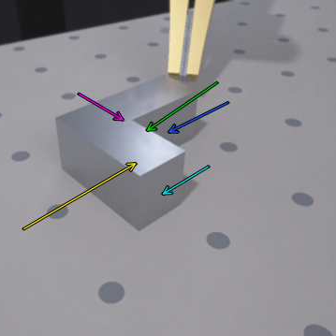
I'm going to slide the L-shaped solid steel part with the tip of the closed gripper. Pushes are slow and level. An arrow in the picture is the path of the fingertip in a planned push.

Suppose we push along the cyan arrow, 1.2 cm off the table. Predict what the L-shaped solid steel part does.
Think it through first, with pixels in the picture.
The push goes from (208, 166) to (163, 193).
In the picture, it goes mostly left.
The center of mass is at (131, 142).
The push's line passes below the center of mass.
Pushing left, below the center of mass, turns it clockwise.
Answer: It slides, and turns clockwise by about 25° (seen from above).
